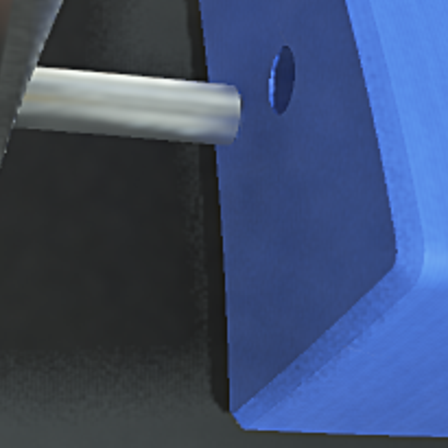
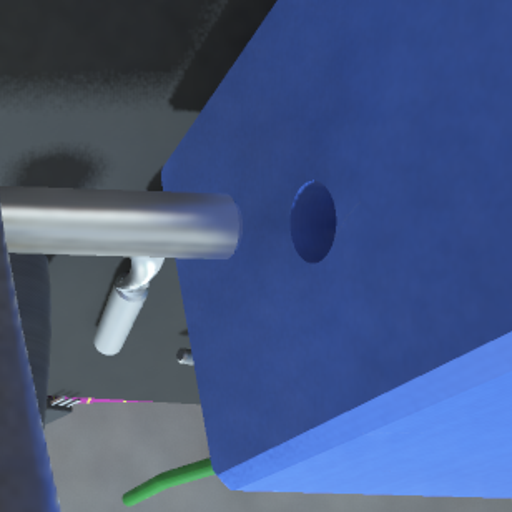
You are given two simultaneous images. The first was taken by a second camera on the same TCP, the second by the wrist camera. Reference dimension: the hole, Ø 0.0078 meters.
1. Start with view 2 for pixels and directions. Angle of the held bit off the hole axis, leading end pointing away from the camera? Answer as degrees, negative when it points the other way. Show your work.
If it were straight, the held bit would be seen about 65° from end-on
It's seen about 66° from end-on
Its tail end leans 66 - 65 = 1° farther from the camera, so its leading end points closer to the camera
Answer: -1
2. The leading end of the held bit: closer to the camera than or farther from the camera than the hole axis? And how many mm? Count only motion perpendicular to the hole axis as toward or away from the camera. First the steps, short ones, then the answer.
View 2: leading end at (230, 226), hole at (312, 222)
View 1: leading end at (235, 116), hole at (281, 80)
Let g be the gap along the axis, d the offset away from view 2's camera, and s the offset downward in view 2
s ≈ 0.8 mm
In view 2 it looks 7.2 mm out along the axis: 0.87 g + 0.5 d = 7.2
In view 1 it looks 4.5 mm across the axis (down is positive): 0.98 d - 0.21 s = 4.5
Solving: g = 5.5 mm, d = 4.8 mm
Answer: 4.8 mm farther
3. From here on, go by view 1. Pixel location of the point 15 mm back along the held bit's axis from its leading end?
(102, 103)
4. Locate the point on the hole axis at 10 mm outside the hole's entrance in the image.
(197, 68)
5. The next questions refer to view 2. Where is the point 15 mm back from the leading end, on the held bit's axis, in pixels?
(81, 221)
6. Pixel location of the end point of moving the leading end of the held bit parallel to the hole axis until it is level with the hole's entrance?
(285, 229)
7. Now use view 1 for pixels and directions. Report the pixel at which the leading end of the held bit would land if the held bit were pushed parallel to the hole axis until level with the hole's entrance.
(282, 122)
